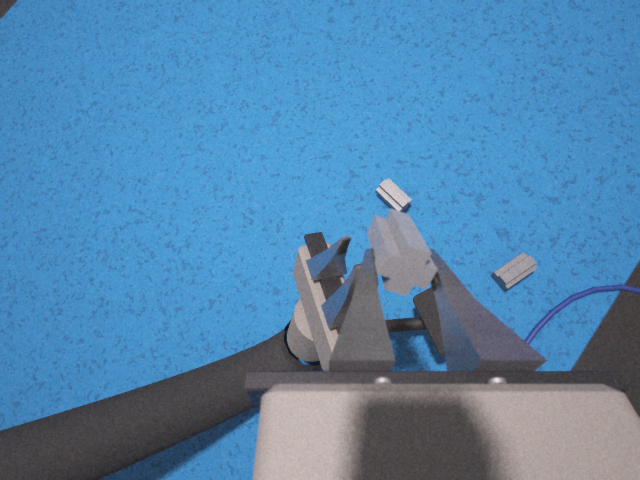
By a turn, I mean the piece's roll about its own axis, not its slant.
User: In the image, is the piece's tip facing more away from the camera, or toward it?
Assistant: Away

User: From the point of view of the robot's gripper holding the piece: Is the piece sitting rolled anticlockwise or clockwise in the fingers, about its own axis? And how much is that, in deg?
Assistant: Clockwise, 19.2 degrees

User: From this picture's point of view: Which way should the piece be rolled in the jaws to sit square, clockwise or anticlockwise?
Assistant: Anticlockwise

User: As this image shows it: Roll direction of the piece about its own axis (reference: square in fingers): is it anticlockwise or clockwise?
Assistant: Clockwise

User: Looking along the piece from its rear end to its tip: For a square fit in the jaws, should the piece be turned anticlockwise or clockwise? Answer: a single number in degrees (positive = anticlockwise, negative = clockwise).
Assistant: 19.2
